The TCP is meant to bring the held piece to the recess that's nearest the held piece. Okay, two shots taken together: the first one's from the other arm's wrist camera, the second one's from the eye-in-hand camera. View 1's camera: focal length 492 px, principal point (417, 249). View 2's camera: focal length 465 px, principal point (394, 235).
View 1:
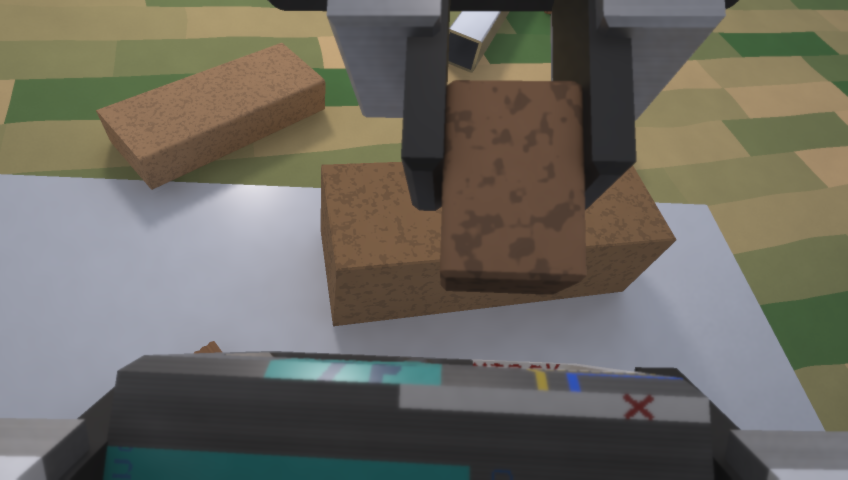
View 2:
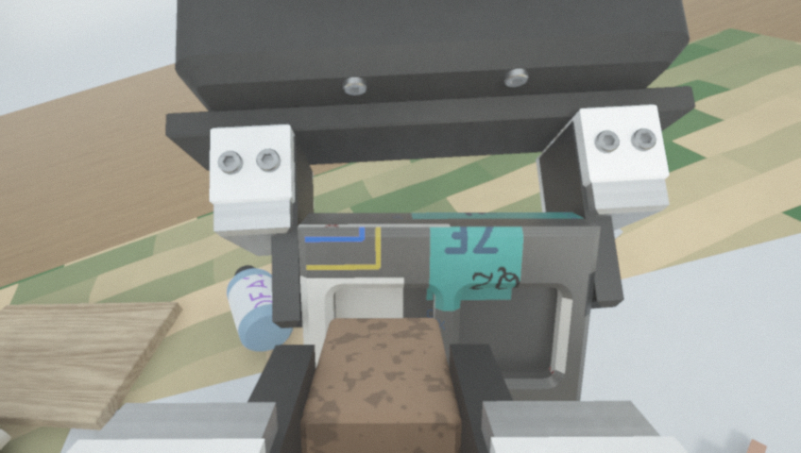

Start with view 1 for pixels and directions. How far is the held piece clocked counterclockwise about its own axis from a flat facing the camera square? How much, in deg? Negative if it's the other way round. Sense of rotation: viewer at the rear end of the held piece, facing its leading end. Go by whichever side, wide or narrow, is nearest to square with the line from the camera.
6.7
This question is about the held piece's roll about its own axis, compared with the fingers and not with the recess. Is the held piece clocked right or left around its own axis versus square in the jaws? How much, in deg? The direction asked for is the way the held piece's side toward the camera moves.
0.0 deg
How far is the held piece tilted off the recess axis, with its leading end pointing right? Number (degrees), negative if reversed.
-0.1
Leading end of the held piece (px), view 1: (504, 286)
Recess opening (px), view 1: (504, 363)
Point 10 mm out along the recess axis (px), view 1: (505, 297)
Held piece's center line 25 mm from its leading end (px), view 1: (506, 134)
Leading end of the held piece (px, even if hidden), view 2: (384, 365)
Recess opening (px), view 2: (384, 338)
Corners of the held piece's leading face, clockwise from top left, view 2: (333, 320), (433, 320), (431, 407), (336, 408)
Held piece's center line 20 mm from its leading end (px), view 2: (382, 436)
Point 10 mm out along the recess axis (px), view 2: (383, 362)
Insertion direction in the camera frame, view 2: [-0.01, -0.25, 0.97]
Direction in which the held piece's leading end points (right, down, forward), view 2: [-0.01, -0.25, 0.97]
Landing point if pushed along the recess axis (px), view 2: (384, 336)
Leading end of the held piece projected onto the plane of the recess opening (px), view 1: (504, 364)
